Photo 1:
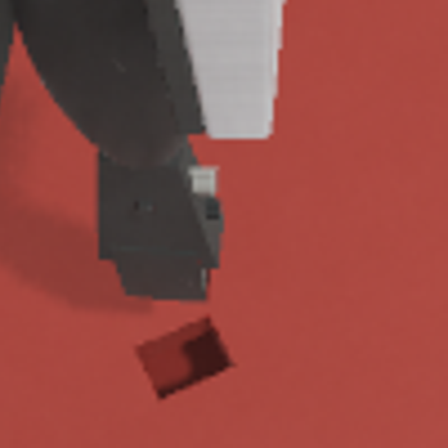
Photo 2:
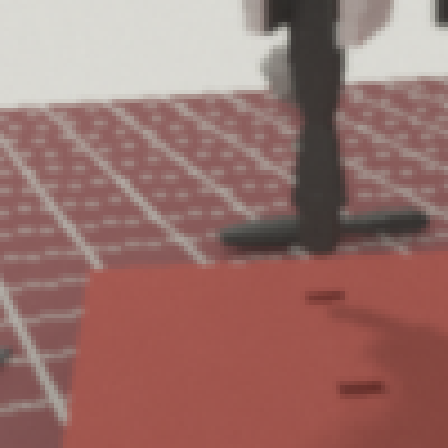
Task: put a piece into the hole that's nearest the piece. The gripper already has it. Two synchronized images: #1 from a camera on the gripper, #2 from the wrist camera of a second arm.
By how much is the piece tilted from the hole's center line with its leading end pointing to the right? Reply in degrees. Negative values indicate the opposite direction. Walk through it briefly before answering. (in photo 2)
Leading end at (320, 255)
50 mm back along its center line: (316, 12)
If it were straight, that would be at (316, 12)
The difference has a component of 0.0 px to the left
At about 5.06 px/mm, that's 0.0 / 5.06 = 0.0 mm
Its rear end leans asin(0.0 / 50) = 0° that way
Answer: 0
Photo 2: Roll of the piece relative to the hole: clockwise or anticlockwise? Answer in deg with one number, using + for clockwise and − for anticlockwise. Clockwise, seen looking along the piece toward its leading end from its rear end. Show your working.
Across its leading end, its midline runs from (312, 254) to (329, 256)
Matched to the hole, that would run from (311, 255) to (330, 254)
So it's rolled about 31° clockwise
Answer: 31
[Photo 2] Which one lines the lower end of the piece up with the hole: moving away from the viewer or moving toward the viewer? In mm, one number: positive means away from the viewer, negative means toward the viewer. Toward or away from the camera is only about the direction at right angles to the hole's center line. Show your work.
Photo 2: leading end at (320, 255), hole at (326, 296)
Photo 1: leading end at (173, 286), hole at (183, 356)
Let g be the gap along the axis, d the offset away from photo 2's camera, and s the offset to the right in photo 2
s ≈ -1.0 mm
In photo 2 it looks 8.6 mm out along the axis: 0.95 g + 0.31 d = 8.6
In photo 1 it looks 6.9 mm out along the axis: 0.38 g - 0.92 d - 0.08 s = 6.9
Solving: g = 10.1 mm, d = -3.2 mm
Answer: 3.2
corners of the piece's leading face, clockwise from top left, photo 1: (154, 270), (196, 274), (192, 302), (150, 298)
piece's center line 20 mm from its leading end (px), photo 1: (150, 190)
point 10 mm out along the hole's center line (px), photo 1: (174, 319)
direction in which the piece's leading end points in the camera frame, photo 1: [-0.08, 0.37, 0.93]
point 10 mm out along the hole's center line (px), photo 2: (325, 251)
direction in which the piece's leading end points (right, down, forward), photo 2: [0.01, 0.96, 0.27]
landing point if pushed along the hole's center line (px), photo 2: (321, 301)
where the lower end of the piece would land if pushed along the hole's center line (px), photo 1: (183, 326)
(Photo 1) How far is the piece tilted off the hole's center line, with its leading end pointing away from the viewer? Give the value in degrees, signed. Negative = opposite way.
0
